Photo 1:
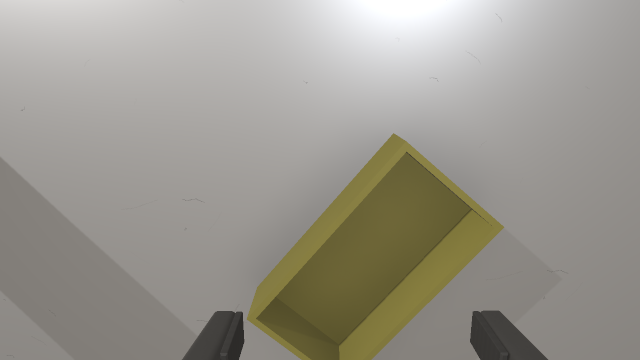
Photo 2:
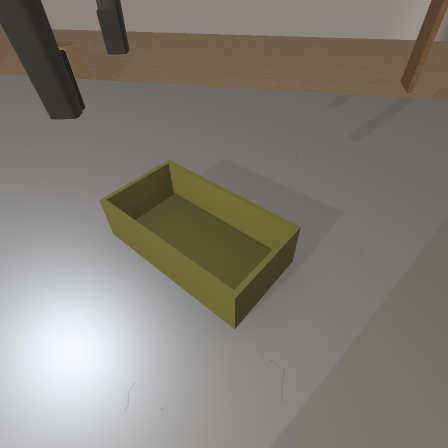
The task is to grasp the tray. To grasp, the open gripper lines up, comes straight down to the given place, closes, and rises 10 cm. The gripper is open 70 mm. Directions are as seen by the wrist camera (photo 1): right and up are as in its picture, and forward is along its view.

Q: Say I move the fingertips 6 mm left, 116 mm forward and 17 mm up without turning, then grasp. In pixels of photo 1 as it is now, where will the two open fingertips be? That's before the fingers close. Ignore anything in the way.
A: (270, 227) and (387, 227)

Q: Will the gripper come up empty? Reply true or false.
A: false
